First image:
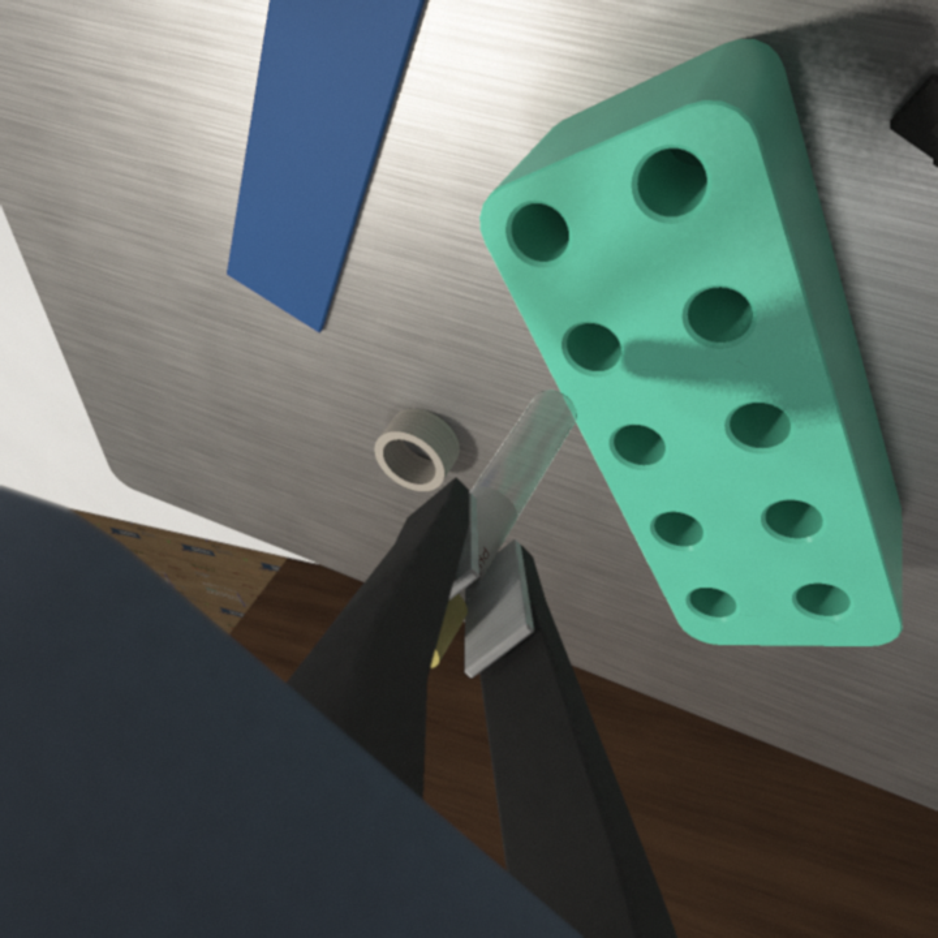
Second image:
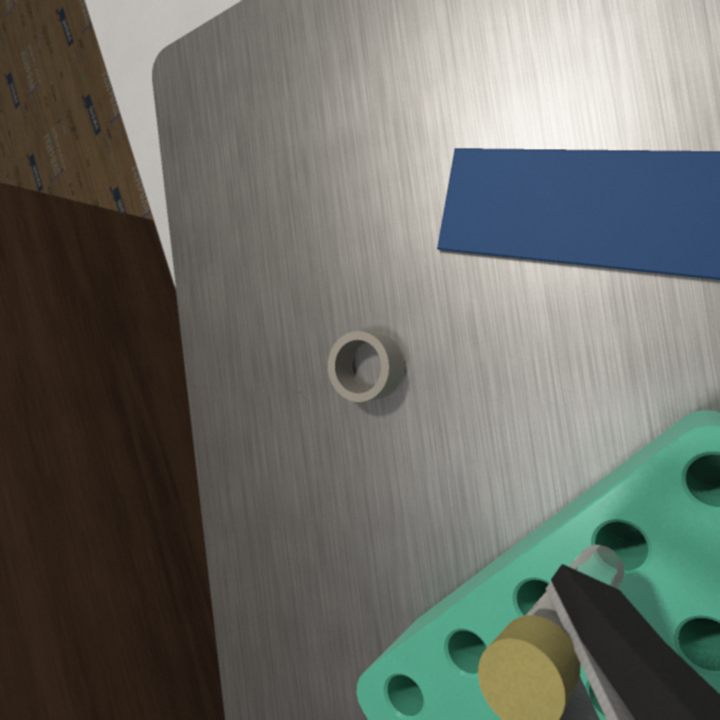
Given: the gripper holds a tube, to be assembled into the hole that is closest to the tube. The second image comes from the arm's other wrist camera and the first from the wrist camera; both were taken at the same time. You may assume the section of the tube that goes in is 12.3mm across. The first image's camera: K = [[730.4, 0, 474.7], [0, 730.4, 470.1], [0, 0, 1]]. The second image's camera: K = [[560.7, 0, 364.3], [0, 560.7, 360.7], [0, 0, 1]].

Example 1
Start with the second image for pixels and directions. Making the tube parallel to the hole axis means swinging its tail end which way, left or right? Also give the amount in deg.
right, 4 degrees

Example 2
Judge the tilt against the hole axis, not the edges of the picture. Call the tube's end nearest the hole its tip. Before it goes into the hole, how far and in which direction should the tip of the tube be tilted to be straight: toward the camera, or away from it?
3° toward the camera

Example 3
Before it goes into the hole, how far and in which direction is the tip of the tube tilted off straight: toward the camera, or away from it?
3° away from the camera
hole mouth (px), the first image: [592, 350]
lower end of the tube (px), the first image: [555, 407]
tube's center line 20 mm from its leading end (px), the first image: [524, 457]
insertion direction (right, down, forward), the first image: [0.38, -0.64, 0.66]
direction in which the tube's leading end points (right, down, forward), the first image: [0.45, -0.65, 0.62]
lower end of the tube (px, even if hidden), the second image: [601, 566]
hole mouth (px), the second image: [620, 547]
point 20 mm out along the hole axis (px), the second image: [614, 568]
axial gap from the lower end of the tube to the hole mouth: 0.0250 m
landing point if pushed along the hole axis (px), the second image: [611, 540]
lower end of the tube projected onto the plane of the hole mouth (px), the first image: [583, 355]
